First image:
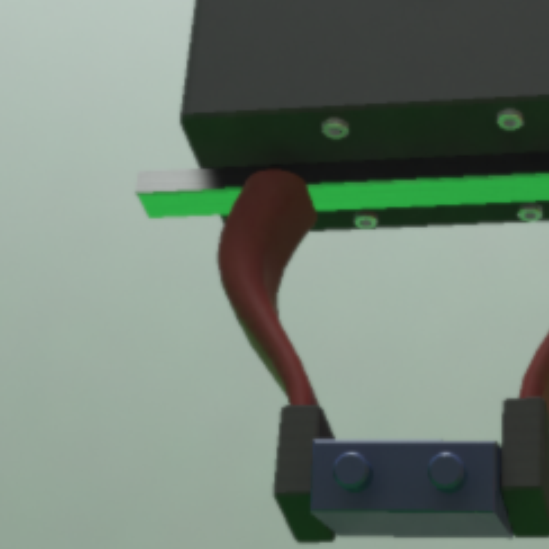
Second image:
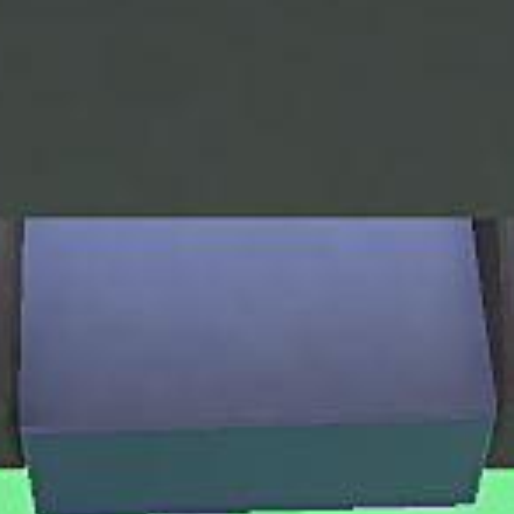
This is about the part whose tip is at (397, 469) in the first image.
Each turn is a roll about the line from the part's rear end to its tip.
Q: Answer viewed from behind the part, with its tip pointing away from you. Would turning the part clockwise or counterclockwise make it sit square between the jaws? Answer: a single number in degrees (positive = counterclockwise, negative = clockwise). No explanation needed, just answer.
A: -2
